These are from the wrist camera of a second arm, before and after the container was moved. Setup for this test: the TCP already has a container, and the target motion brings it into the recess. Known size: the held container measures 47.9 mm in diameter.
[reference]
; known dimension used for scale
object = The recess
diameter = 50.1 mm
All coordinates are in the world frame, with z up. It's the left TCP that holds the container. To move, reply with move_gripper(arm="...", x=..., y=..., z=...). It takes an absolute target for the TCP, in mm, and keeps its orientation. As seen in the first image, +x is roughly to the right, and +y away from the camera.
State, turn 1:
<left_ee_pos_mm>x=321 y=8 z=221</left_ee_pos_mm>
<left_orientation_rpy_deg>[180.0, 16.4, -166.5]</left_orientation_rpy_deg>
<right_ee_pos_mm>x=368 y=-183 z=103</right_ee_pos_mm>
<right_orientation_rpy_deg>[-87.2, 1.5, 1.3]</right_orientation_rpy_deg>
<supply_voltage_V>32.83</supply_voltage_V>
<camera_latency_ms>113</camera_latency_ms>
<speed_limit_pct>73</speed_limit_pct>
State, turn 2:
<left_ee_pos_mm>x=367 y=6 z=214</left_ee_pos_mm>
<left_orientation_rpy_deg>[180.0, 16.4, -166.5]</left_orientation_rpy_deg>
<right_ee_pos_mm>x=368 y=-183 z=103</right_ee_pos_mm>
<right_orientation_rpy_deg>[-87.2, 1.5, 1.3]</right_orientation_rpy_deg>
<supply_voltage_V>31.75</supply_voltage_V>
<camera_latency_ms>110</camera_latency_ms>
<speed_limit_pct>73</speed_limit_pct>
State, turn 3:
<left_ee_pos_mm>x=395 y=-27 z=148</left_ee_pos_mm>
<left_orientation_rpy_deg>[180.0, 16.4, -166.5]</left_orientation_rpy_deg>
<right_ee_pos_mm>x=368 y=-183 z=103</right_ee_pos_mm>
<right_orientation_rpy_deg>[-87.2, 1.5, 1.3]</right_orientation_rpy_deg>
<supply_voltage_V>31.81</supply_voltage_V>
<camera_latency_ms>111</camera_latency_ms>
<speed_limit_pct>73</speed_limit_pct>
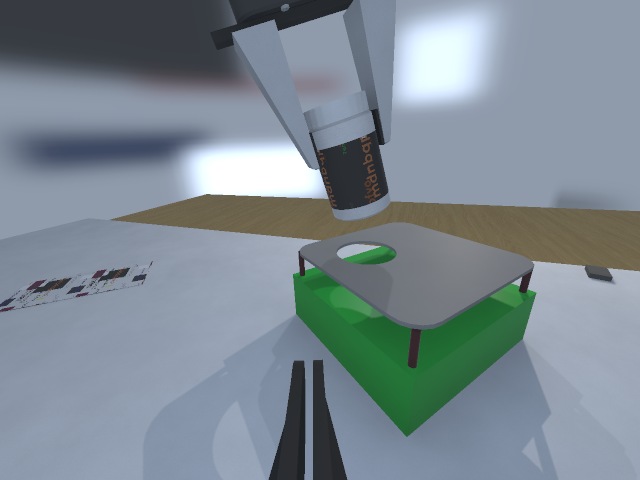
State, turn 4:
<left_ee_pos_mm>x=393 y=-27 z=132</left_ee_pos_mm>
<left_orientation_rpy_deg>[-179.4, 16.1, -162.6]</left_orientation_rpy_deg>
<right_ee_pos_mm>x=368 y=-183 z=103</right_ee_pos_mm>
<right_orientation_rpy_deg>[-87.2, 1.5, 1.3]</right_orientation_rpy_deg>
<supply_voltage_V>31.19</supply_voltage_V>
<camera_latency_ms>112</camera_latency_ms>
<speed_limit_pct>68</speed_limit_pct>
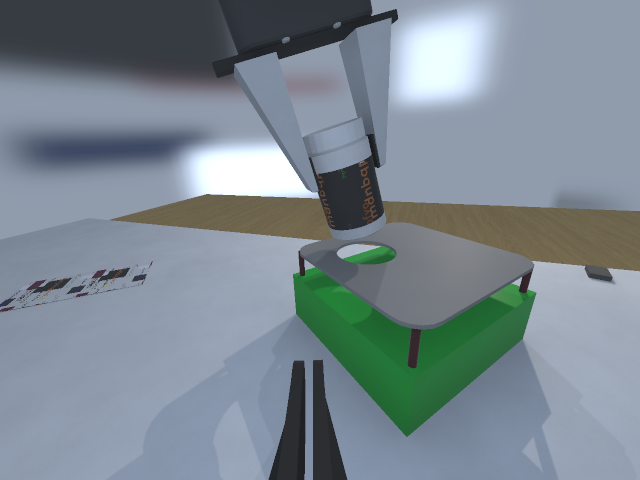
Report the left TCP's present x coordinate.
393 mm
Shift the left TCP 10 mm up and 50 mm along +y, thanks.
move_gripper(arm="left", x=393, y=23, z=142)
